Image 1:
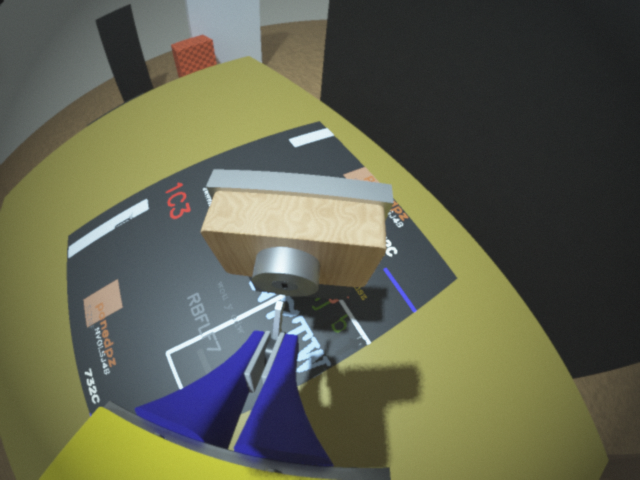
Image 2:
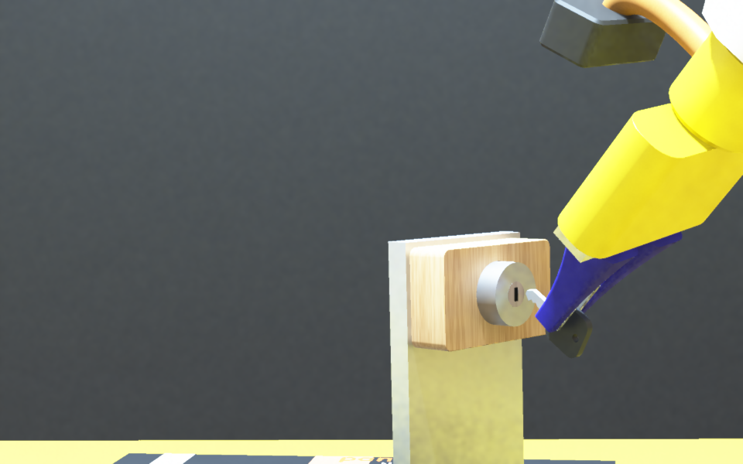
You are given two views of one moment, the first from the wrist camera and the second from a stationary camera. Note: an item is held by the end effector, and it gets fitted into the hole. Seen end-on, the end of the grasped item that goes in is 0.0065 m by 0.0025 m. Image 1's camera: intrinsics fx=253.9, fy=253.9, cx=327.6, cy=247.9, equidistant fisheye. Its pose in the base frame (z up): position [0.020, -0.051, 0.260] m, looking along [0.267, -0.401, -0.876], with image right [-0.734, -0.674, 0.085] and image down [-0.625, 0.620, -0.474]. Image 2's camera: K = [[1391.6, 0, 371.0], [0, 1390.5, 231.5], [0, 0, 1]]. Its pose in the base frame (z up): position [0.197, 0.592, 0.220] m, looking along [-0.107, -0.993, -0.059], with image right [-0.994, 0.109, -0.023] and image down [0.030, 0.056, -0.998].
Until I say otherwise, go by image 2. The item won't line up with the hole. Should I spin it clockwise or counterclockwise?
Spin it 8° clockwise.
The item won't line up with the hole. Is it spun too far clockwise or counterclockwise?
It's spun 8° too far counterclockwise.
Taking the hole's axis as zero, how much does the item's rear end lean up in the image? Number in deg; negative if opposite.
-33
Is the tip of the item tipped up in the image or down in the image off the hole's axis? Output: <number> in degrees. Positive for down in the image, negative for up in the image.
-33
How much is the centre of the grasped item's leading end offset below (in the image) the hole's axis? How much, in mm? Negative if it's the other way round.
-1.9
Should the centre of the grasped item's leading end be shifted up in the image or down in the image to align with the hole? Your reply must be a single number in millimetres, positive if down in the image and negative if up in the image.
1.9
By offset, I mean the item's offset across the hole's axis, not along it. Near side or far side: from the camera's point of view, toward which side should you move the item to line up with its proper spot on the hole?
Far side
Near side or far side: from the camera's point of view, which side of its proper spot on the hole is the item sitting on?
Near side
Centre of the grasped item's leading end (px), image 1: [280, 300]
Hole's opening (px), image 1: [284, 285]
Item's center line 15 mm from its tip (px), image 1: [277, 331]
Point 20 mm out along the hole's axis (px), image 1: [279, 327]
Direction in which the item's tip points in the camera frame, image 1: [0.14, -0.99, -0.08]
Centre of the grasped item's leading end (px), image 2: [528, 291]
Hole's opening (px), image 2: [516, 294]
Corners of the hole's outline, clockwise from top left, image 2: [514, 287], [517, 287], [518, 301], [514, 301]
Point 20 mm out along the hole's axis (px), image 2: [548, 296]
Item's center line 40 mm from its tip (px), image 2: [583, 342]
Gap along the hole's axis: 8.1 mm
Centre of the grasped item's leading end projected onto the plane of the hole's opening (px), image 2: [515, 290]
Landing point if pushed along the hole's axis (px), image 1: [282, 284]
